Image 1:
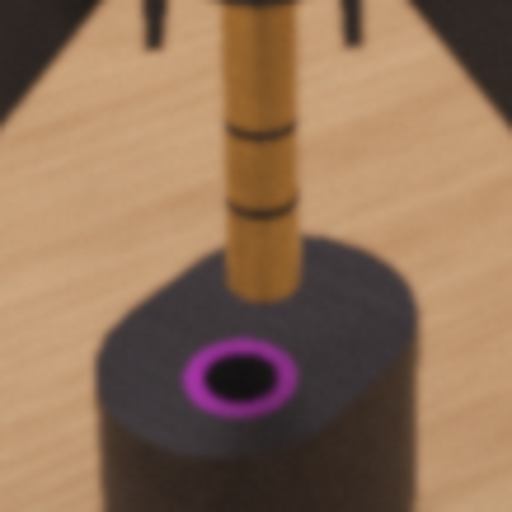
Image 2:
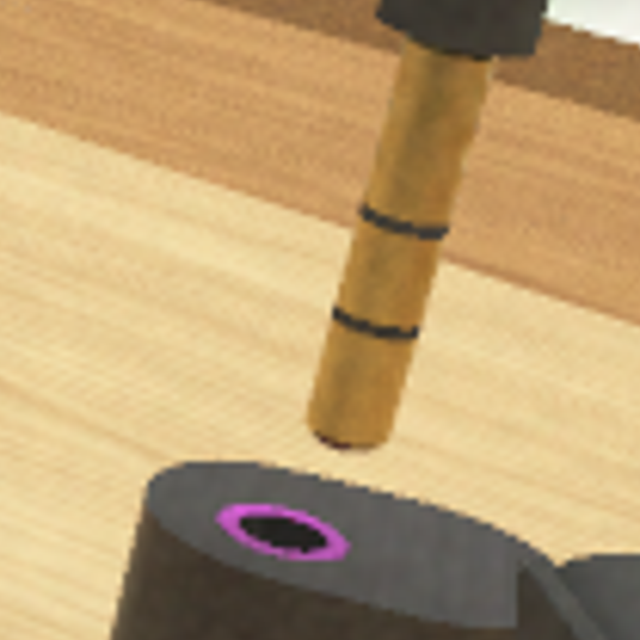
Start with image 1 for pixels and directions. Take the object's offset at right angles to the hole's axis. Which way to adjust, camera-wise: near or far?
Near.
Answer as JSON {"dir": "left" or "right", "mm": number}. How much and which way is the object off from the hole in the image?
{"dir": "right", "mm": 2.1}
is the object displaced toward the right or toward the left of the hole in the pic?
toward the right
